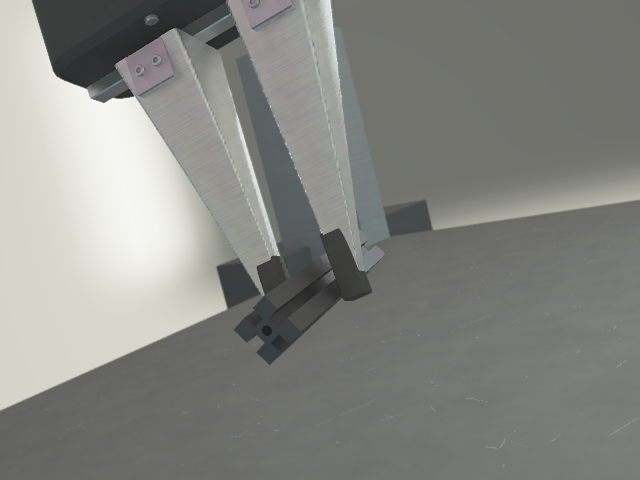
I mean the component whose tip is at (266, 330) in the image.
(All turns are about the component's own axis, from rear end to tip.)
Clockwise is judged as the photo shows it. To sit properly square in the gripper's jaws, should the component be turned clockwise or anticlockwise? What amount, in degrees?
clockwise, 22°
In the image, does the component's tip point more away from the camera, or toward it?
toward
